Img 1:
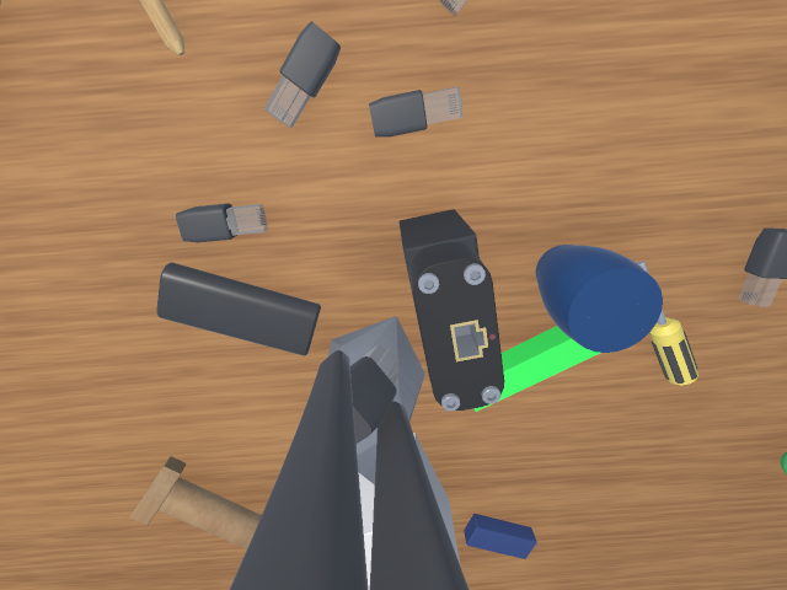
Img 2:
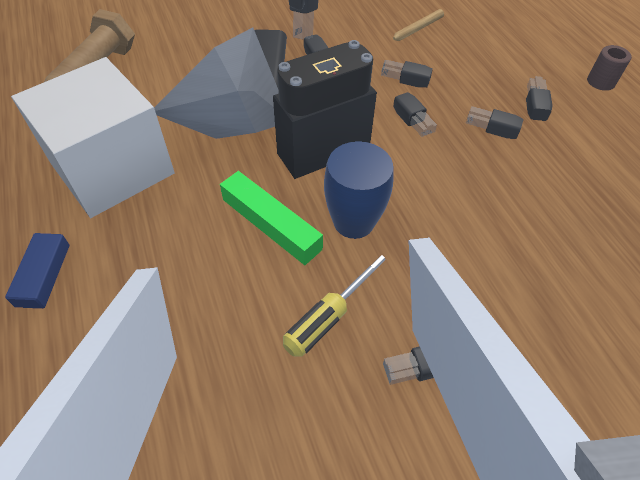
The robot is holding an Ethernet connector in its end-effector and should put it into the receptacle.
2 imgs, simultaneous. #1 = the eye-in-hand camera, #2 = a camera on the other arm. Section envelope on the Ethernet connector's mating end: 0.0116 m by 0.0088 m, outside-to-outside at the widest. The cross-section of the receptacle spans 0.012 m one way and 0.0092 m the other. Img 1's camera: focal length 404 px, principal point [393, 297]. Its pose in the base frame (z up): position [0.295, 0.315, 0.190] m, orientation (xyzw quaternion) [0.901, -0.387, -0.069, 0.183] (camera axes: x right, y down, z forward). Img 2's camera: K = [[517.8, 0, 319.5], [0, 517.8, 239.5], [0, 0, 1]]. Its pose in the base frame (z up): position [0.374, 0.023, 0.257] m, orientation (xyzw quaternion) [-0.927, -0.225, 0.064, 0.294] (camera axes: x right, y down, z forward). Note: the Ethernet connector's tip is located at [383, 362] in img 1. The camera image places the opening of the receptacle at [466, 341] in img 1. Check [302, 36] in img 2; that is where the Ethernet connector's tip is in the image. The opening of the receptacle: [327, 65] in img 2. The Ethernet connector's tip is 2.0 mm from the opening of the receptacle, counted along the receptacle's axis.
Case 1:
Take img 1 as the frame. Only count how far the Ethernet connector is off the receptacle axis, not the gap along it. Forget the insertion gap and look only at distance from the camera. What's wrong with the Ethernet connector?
Too far from the camera.

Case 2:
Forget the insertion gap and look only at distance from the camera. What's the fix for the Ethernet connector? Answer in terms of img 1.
Move it toward the camera.

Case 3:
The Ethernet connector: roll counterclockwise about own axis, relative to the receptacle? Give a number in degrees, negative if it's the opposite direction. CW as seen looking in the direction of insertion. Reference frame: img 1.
+30

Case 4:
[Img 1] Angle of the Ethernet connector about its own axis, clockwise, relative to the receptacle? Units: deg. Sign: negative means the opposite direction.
-30

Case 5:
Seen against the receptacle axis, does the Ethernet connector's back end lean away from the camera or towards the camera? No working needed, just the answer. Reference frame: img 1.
towards

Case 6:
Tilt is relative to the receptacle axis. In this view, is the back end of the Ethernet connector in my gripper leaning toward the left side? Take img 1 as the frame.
Yes

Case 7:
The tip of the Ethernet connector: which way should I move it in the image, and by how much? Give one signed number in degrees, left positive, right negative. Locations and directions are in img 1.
14°
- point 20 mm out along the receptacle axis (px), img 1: [479, 375]
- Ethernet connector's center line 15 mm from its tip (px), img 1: [369, 382]
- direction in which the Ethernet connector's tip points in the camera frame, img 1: [0.24, -0.26, 0.94]
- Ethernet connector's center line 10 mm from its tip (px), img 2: [303, 18]
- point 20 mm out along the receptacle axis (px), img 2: [328, 33]
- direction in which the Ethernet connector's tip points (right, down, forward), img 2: [-0.06, 0.78, 0.62]
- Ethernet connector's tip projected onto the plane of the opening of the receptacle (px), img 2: [302, 39]
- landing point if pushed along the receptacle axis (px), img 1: [383, 359]

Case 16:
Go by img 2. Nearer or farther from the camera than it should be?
farther

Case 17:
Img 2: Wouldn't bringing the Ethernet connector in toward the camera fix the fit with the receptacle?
Yes
